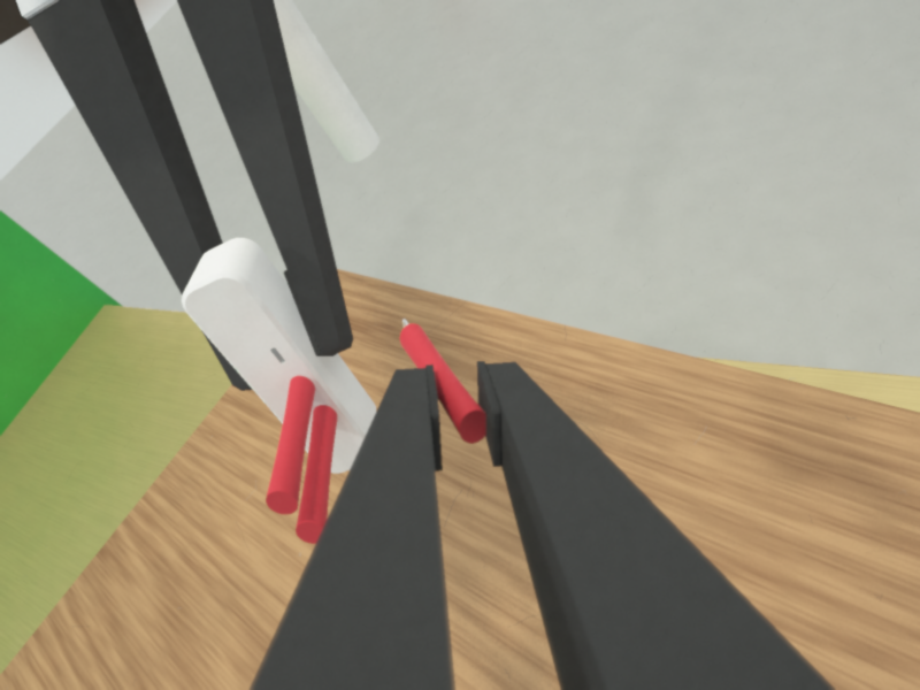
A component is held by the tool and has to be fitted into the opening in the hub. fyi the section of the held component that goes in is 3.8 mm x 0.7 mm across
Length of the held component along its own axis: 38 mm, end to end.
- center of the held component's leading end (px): [404, 327]
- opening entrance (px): [278, 355]
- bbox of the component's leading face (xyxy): [401, 318, 407, 335]
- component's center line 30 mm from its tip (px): [456, 401]
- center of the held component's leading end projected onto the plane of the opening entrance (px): [404, 326]
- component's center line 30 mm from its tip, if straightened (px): [408, 424]
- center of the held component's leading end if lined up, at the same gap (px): [277, 357]
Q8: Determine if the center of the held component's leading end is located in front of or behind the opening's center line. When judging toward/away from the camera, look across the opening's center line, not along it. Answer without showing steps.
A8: in front
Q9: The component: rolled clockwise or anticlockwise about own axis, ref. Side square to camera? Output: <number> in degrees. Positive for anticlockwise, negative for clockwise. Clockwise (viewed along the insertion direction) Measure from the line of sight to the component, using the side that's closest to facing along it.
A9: -22.3
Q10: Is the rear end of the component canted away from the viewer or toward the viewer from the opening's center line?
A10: toward
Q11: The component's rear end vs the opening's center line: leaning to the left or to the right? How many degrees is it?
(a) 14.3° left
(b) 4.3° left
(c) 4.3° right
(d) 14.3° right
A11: d
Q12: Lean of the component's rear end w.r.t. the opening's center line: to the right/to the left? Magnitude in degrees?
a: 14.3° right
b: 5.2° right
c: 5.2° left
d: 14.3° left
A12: a
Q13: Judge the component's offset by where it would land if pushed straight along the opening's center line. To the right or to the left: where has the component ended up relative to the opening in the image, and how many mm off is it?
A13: To the right, 25 mm
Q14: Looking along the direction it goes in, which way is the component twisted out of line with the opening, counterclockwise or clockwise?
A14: It's twisted 20.1° clockwise out of line.
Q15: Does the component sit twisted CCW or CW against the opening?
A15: It sits twisted 20.1° CW.
